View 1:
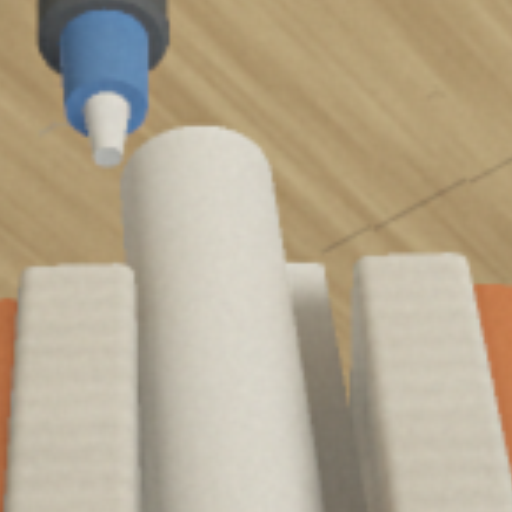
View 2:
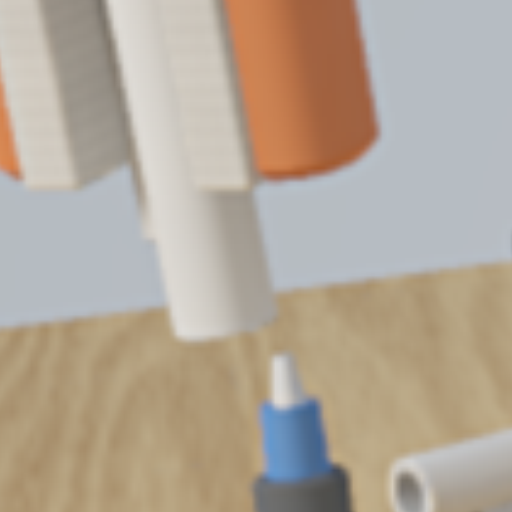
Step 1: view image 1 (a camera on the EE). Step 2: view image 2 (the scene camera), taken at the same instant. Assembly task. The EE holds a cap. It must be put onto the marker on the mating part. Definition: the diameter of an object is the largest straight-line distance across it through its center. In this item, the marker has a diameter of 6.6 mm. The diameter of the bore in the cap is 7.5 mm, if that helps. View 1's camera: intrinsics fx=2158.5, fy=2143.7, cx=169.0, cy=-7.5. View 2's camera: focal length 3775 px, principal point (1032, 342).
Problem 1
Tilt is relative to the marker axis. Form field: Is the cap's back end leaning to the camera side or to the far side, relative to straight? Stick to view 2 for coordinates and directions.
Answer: The back end leans 2.8° to the camera side.

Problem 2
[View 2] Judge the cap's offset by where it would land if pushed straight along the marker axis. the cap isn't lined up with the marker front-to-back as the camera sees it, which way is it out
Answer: back, away from the camera

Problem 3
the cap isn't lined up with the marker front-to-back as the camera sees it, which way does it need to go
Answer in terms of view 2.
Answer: forward, toward the camera

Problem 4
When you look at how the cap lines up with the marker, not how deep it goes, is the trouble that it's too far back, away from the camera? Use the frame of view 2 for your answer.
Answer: Yes

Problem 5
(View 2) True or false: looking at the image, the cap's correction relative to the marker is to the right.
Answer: True

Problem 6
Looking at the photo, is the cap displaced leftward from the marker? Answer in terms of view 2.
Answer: Yes

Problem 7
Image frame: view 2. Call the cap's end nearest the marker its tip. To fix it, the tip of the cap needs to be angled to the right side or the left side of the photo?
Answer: It needs to be angled to the left side.

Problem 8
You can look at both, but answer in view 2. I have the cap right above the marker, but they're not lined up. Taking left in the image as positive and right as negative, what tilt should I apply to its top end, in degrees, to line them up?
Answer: -3.2°
